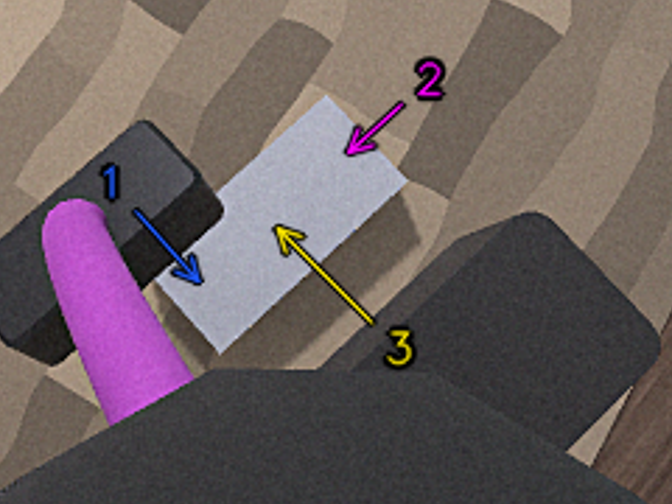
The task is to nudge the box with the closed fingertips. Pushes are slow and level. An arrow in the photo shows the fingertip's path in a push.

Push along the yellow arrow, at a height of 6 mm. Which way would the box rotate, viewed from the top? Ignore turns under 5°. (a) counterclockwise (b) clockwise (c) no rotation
c
